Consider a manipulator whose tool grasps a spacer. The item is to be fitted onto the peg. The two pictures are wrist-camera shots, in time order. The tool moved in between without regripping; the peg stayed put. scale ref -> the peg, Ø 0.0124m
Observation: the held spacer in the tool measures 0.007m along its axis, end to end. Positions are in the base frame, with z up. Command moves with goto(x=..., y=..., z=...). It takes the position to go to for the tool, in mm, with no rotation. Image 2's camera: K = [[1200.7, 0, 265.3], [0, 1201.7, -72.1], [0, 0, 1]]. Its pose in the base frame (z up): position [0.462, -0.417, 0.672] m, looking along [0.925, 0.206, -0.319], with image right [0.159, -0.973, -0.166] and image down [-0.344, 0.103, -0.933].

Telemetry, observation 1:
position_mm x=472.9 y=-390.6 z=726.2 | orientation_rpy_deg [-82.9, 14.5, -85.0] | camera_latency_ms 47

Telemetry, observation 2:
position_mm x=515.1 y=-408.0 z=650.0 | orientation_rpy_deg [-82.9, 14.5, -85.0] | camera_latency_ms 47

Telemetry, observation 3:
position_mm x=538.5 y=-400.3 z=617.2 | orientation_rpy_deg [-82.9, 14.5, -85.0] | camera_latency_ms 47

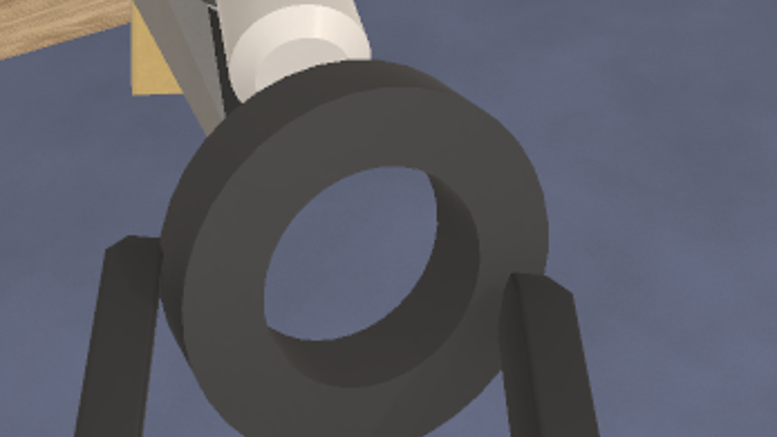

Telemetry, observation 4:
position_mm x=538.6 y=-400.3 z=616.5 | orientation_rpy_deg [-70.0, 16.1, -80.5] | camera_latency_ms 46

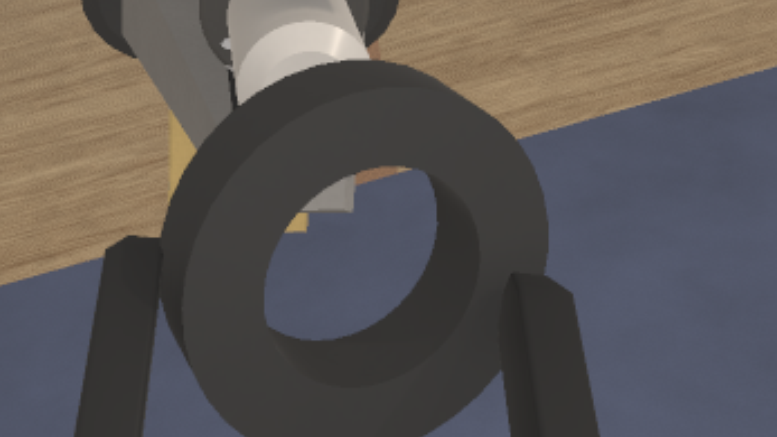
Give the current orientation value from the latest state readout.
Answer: [-70.0, 16.1, -80.5]
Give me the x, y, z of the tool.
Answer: x=538.6 y=-400.3 z=616.5
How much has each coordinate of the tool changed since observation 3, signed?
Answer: x=0.1 y=0.0 z=-0.7
